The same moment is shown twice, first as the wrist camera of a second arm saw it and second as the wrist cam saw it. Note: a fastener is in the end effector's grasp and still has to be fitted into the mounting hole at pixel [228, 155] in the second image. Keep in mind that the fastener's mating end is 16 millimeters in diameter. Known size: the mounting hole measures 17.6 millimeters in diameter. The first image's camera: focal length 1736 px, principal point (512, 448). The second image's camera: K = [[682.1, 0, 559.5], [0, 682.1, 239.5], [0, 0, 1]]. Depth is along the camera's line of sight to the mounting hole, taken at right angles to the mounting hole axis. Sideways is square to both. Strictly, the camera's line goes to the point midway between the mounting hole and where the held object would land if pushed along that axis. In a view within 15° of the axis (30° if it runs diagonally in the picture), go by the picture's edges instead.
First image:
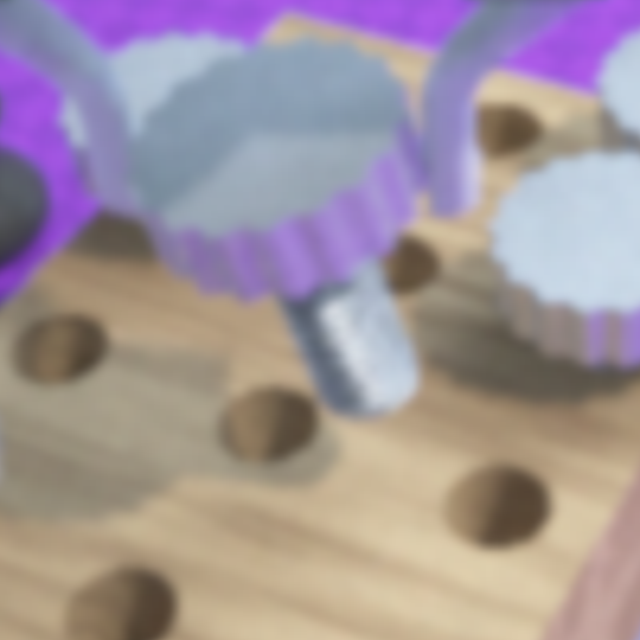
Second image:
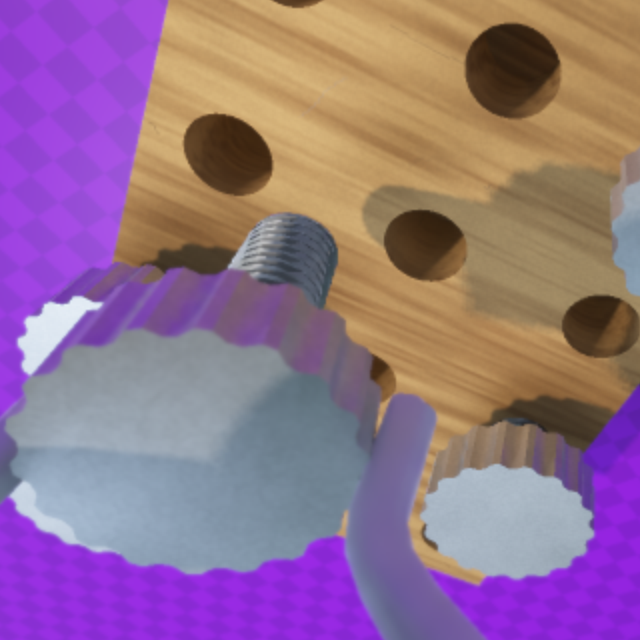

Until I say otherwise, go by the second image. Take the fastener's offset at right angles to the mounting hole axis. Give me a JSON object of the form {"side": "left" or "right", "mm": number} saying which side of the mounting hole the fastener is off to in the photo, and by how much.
{"side": "right", "mm": 19.8}

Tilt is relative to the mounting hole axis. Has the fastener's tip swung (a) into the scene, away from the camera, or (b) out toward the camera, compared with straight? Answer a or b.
a

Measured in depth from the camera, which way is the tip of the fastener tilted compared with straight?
Away from the camera

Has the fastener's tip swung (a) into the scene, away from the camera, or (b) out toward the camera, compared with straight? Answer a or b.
a

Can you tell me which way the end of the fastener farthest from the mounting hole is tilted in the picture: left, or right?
Right

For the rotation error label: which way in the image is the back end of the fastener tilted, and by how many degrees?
Right, 5°

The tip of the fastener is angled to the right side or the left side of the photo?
It is angled to the left side.
